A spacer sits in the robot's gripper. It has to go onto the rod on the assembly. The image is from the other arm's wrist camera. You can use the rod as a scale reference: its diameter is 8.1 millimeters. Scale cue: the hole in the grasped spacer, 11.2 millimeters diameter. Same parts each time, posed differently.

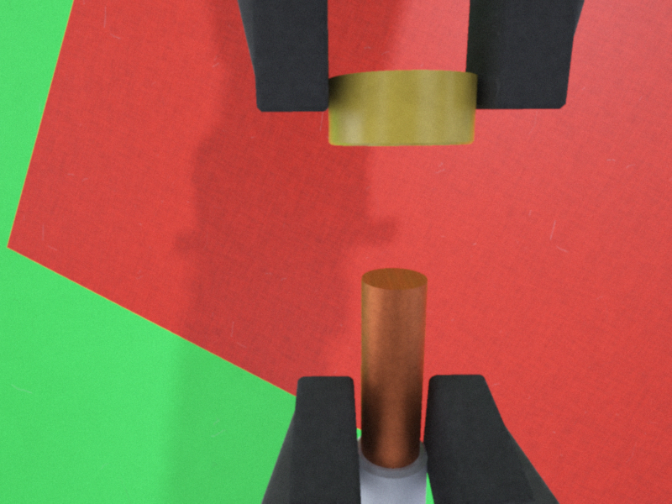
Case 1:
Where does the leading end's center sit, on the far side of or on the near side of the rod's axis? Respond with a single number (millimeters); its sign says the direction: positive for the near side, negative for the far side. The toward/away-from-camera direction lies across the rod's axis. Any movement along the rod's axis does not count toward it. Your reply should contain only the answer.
-4
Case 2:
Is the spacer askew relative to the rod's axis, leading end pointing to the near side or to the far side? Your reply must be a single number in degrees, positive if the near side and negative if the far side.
+2.5
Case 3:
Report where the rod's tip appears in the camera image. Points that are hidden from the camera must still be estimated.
(394, 278)
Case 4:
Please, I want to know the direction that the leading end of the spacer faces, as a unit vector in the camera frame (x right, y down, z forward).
[0.01, 0.97, 0.24]

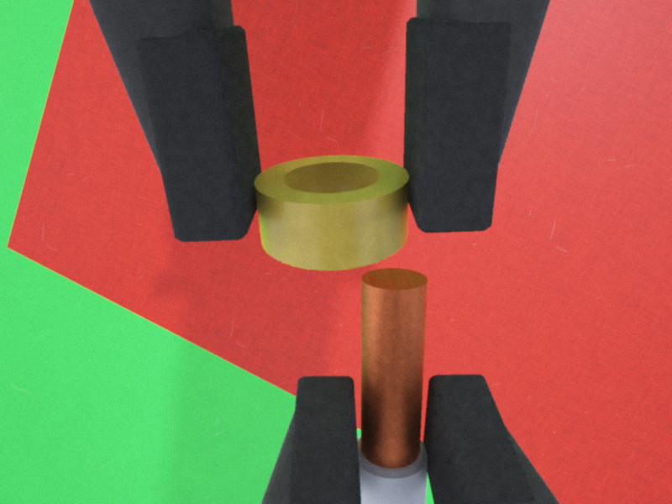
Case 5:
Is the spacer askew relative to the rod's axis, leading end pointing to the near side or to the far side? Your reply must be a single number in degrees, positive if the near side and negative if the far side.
-10.5
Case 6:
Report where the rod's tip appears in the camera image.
(394, 278)
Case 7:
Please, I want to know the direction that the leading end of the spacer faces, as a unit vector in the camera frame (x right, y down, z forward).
[0.04, 0.89, 0.45]

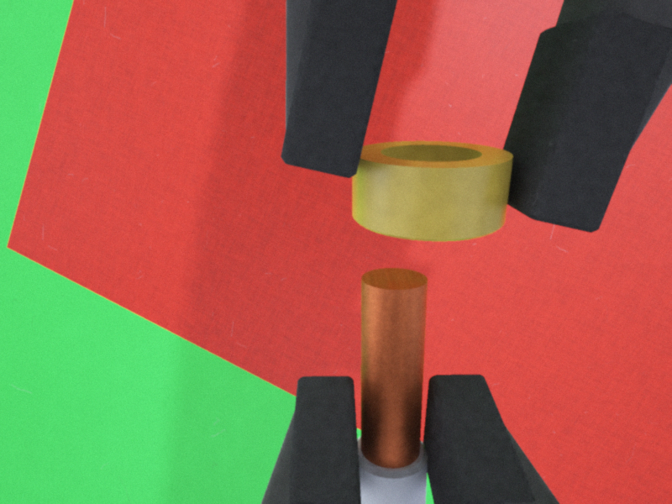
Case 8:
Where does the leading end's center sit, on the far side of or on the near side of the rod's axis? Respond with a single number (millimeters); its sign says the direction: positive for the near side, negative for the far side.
0
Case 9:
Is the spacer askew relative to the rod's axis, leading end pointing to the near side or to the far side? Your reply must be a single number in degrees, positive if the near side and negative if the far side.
-4.7
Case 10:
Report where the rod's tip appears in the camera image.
(394, 278)
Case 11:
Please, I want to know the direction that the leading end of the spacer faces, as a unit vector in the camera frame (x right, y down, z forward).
[0.01, 0.93, 0.36]

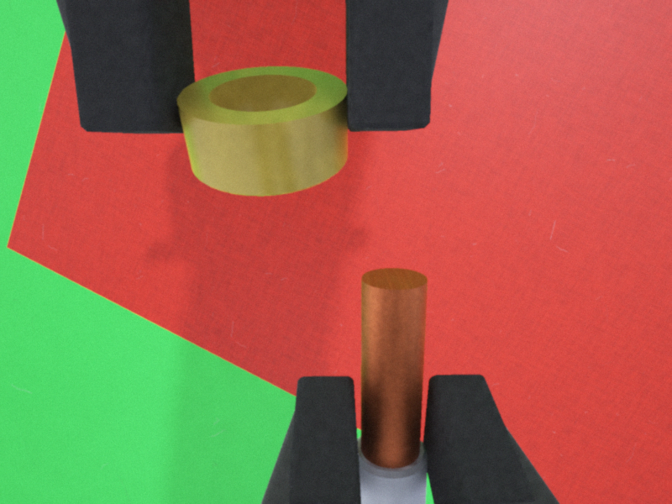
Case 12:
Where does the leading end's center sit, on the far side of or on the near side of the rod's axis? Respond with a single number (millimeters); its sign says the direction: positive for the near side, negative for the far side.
+1
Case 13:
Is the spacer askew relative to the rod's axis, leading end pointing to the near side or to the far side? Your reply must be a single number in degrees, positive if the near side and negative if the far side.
-20.8
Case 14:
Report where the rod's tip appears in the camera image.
(394, 278)
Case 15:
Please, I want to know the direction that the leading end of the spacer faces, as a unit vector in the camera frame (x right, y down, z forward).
[0.02, 0.80, 0.60]
